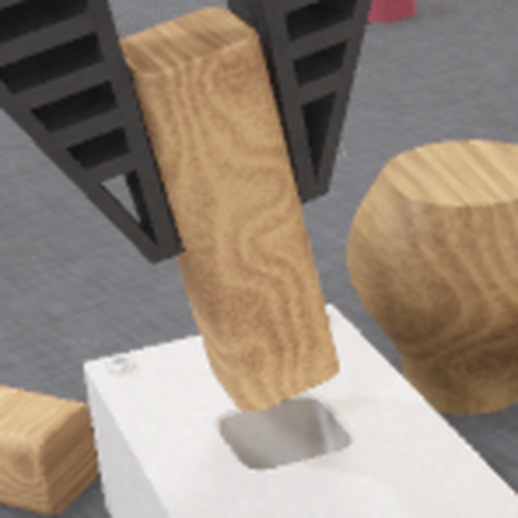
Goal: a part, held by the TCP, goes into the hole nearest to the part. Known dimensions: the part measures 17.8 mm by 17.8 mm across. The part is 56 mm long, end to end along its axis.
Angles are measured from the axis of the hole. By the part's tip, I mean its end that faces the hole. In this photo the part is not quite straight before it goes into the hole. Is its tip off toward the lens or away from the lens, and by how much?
Away from the lens, 4.0°

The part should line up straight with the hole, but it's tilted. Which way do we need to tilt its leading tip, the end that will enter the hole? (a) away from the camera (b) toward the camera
b

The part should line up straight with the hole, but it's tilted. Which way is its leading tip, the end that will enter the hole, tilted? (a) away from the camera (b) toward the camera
a

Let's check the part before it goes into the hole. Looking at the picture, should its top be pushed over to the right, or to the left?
Right

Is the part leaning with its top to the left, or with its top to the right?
Top to the left

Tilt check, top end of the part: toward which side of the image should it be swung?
Right

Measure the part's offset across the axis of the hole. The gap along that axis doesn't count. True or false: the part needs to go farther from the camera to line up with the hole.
False
